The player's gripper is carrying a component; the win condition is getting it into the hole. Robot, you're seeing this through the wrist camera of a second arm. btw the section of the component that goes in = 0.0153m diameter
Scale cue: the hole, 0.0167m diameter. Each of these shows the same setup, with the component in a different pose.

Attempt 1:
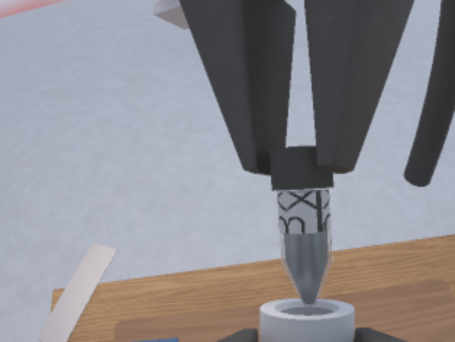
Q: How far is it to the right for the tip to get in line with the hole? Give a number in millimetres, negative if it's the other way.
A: -0.6
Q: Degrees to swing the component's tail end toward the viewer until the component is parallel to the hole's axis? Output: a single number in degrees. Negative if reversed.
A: -5
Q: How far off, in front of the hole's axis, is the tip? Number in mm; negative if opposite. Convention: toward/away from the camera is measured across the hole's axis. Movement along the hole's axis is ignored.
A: -1.7
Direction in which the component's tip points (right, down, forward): [0.06, 0.98, 0.17]

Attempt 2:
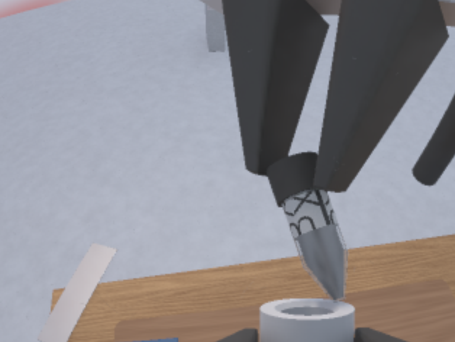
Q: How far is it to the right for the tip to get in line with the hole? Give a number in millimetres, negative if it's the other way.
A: -10.0
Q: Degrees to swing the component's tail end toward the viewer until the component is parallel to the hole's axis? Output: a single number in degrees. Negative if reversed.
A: 10
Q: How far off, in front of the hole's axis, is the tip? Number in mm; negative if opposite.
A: -6.4
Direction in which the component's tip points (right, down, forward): [0.31, 0.94, -0.11]
